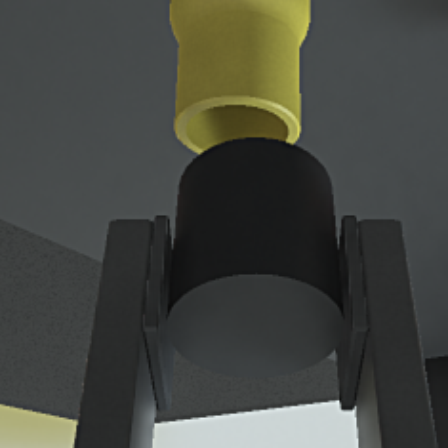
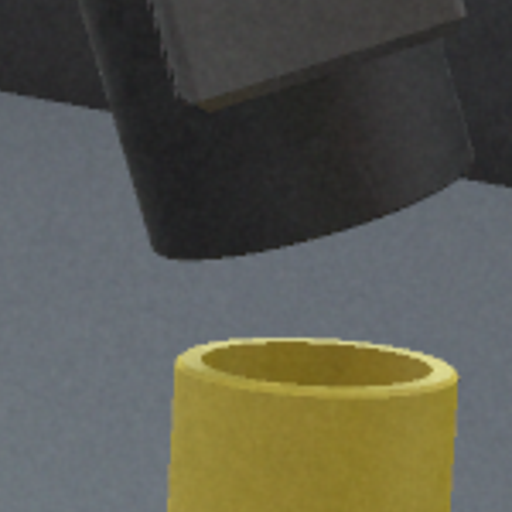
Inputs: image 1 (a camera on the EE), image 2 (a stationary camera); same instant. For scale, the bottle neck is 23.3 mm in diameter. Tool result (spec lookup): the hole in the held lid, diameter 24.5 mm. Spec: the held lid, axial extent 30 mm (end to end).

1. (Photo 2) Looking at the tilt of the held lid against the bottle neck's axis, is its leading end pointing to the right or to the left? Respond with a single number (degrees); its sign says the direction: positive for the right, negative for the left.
19
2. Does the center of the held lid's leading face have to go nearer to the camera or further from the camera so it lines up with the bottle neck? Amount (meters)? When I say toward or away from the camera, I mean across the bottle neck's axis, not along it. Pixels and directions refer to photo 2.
0.0034 m nearer
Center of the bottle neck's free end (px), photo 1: (237, 132)
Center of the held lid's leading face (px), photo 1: (255, 194)
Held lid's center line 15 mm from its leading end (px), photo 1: (255, 258)
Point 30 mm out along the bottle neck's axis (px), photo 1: (233, 284)
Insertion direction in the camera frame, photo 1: [0.01, -0.93, 0.37]
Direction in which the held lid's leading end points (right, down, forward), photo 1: [0.00, -0.76, 0.65]
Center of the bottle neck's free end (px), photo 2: (316, 363)
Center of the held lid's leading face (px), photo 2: (312, 204)
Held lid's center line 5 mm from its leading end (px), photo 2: (296, 148)
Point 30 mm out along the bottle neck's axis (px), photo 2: (336, 8)
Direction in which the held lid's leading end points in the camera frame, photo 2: [0.31, 0.93, 0.18]
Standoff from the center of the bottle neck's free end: 0.0129 m
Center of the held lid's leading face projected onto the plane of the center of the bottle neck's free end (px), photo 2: (304, 355)
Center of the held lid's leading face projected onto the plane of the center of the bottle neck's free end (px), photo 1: (256, 131)
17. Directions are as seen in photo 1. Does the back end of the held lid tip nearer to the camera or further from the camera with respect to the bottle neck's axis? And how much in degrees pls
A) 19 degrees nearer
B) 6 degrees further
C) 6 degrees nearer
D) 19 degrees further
A
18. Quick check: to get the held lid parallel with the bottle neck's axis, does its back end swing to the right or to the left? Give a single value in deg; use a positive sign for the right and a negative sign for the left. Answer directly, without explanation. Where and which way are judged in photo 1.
0
